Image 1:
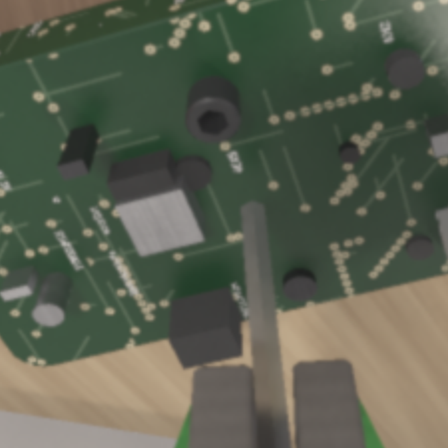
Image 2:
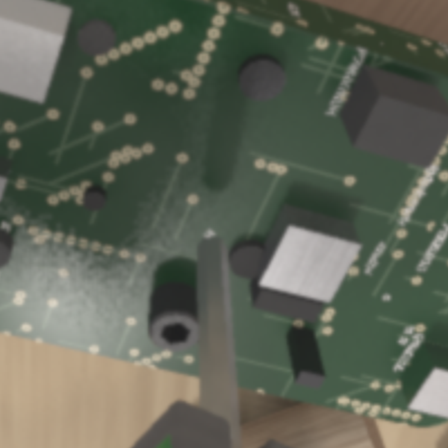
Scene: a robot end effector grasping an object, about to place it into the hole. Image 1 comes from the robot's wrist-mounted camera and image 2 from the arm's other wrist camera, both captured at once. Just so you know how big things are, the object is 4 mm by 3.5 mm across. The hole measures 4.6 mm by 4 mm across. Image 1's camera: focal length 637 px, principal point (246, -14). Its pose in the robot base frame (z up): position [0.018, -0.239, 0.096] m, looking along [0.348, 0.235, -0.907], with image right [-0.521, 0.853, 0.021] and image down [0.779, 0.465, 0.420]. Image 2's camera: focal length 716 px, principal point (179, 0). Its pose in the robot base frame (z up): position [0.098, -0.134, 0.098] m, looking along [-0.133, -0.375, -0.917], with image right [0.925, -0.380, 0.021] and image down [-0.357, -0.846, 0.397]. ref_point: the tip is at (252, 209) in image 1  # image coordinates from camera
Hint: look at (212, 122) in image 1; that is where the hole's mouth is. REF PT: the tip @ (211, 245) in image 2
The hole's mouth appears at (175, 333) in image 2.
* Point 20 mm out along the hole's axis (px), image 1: (207, 232)
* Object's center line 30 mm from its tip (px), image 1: (271, 414)
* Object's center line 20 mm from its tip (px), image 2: (217, 373)
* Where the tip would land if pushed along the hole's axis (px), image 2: (211, 244)
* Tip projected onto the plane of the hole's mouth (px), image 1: (252, 208)
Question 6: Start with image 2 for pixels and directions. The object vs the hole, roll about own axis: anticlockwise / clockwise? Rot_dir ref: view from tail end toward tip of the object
Clockwise
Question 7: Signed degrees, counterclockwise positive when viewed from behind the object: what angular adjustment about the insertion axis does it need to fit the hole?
+14
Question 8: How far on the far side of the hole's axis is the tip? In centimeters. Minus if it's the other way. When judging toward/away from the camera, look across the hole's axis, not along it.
-1.60
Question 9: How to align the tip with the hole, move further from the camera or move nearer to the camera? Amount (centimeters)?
Further, 1.60 cm
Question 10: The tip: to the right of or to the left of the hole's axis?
Right
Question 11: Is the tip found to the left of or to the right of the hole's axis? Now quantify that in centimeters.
Right, 0.56 cm
